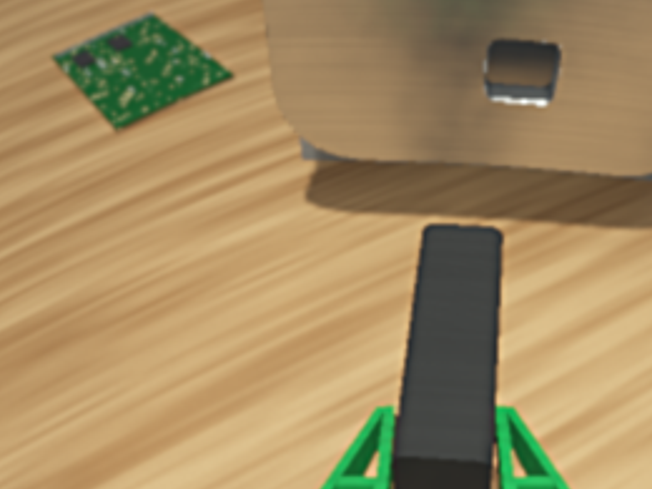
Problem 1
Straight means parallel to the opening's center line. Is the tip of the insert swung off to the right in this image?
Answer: Yes.
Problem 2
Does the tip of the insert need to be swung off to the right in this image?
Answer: No.
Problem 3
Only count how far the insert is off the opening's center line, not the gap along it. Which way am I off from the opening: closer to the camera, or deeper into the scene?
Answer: Deeper into the scene.
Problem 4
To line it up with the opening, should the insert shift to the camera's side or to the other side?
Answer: the camera's side
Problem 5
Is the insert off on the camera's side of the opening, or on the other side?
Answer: the other side
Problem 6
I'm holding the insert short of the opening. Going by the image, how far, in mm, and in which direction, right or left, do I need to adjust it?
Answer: 13 mm, right
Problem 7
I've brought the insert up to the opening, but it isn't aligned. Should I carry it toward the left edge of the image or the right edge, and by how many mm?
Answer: The right edge, 13 mm
